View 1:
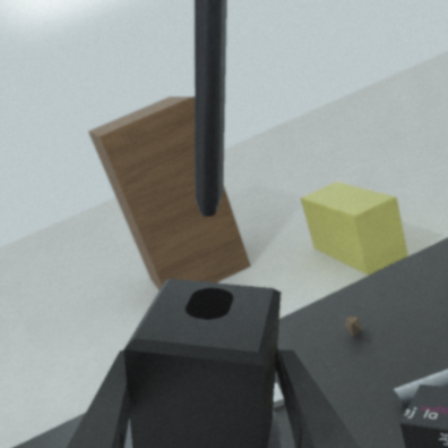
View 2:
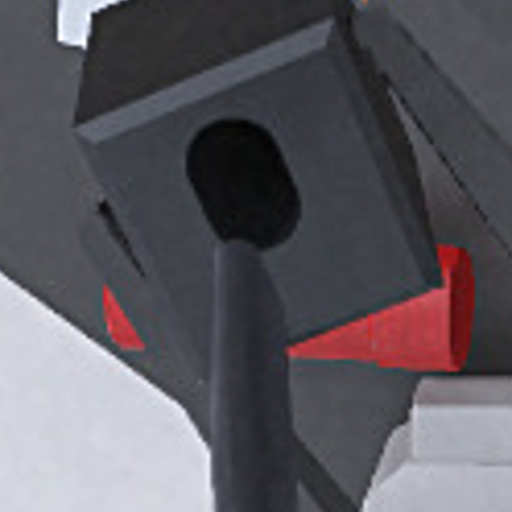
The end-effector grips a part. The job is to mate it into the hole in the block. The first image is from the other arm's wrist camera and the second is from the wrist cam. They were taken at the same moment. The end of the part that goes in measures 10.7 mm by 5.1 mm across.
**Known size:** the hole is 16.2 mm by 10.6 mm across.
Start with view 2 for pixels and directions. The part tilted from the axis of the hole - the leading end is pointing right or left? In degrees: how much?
0 degrees
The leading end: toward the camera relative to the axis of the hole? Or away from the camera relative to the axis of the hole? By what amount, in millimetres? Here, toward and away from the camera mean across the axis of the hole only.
0 mm
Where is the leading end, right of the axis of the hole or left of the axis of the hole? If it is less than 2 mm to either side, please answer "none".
none
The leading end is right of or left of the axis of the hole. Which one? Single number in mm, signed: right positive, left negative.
0
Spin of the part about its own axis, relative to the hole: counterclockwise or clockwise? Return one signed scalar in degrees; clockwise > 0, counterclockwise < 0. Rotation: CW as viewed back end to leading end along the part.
0
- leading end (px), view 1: [209, 211]
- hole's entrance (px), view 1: [209, 302]
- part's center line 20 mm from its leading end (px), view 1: [210, 116]
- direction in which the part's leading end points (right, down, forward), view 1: [0.01, 0.86, 0.50]
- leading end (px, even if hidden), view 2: [247, 272]
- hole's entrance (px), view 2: [243, 186]
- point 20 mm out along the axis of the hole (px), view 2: [245, 258]
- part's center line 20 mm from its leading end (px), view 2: [250, 358]
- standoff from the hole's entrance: 23 mm
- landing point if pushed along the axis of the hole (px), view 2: [244, 188]
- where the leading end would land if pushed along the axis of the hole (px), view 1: [209, 303]
